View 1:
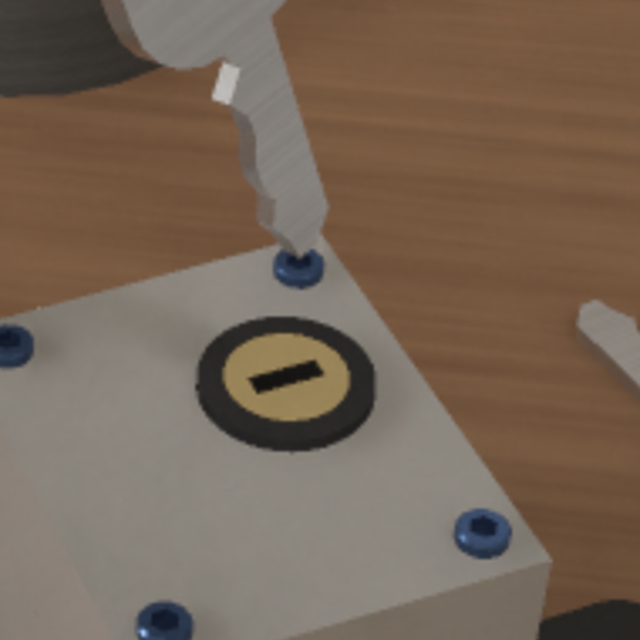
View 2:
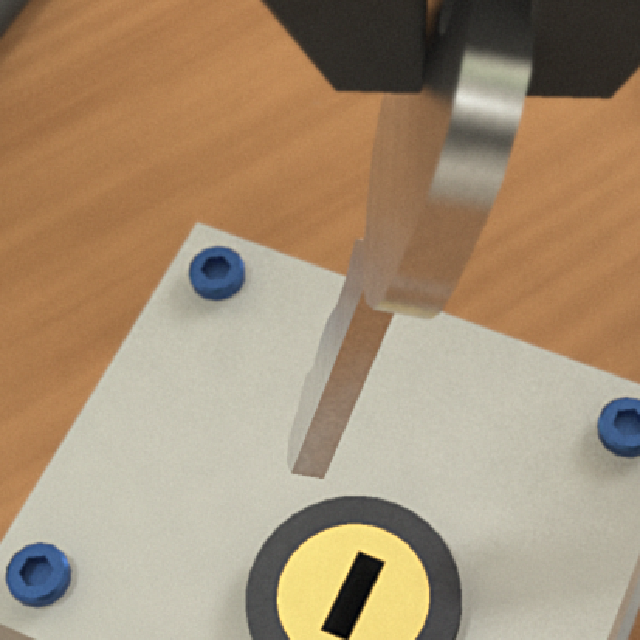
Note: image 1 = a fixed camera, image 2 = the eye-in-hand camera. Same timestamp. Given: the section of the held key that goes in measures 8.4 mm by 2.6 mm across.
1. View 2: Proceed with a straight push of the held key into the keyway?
No. Tilt the held key's tail end 17° to the left and 5° nearer to the camera, pivoting on its lower end. Twist it 21° clockwise, as seen from its tail end. Shift the held key 2 mm to the right and 4 mm nearer to the camera. Then push it straight in.

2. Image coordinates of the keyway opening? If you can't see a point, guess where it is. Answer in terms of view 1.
(286, 376)

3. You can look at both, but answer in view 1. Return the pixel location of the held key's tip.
(299, 247)

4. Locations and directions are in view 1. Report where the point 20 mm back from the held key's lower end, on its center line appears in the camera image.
(252, 98)

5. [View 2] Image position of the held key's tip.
(303, 452)

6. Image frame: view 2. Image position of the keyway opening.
(353, 595)

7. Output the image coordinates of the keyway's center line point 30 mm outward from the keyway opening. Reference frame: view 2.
(335, 460)

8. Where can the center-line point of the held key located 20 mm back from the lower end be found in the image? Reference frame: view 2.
(362, 303)

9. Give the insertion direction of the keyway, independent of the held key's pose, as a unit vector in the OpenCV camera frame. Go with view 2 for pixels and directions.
[0.03, 0.52, 0.85]

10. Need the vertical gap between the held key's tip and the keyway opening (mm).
24

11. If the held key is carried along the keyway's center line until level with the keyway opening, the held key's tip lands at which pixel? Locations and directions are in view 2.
(322, 561)

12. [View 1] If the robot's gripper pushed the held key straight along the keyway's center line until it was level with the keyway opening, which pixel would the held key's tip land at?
(286, 404)
